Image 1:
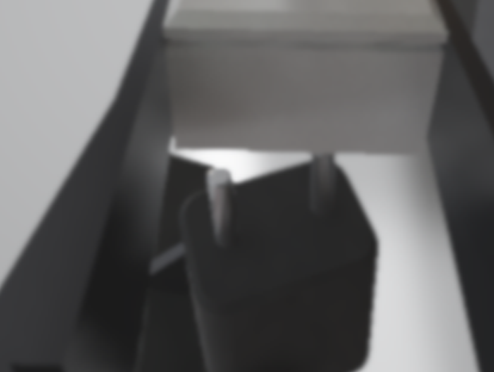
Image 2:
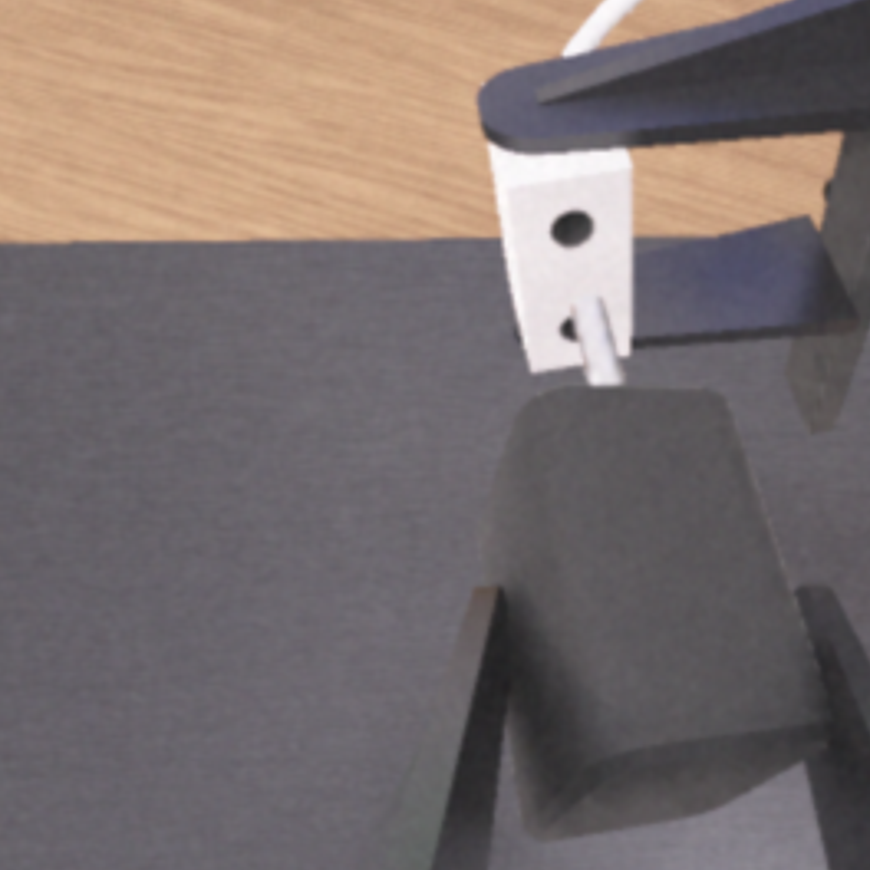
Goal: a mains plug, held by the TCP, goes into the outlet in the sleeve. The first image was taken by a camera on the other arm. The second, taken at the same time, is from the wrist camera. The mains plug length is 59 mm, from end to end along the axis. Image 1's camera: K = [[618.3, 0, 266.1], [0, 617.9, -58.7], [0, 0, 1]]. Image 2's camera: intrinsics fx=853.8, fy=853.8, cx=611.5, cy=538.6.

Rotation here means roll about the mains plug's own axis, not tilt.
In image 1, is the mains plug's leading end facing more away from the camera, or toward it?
toward

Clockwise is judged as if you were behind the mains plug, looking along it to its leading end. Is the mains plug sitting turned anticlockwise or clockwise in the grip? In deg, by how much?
18° clockwise

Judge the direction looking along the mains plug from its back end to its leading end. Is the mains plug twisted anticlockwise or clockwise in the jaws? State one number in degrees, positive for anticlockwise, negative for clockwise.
-18
